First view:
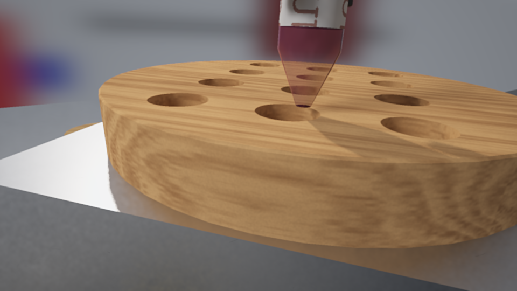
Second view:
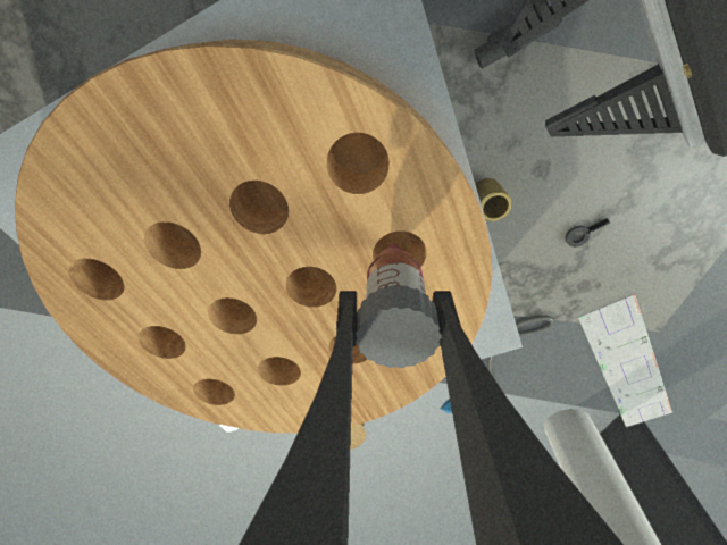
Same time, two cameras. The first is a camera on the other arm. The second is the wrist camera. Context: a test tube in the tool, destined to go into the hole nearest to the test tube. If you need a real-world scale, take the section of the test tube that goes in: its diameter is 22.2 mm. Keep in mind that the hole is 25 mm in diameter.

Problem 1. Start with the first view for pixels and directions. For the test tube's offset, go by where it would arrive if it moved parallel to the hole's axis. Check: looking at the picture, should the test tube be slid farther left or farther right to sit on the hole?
Farther left

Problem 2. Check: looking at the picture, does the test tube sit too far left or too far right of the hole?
Too far right

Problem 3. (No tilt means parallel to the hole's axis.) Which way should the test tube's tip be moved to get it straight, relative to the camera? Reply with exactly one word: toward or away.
away

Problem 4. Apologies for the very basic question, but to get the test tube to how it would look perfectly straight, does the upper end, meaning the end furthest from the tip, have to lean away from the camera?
No
